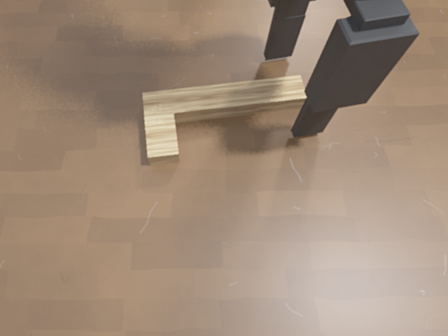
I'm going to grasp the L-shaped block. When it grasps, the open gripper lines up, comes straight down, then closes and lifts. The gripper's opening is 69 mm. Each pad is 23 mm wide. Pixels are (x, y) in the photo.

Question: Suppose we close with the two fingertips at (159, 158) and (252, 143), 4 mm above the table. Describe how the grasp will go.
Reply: A finger hits the L-shaped block on the way in.
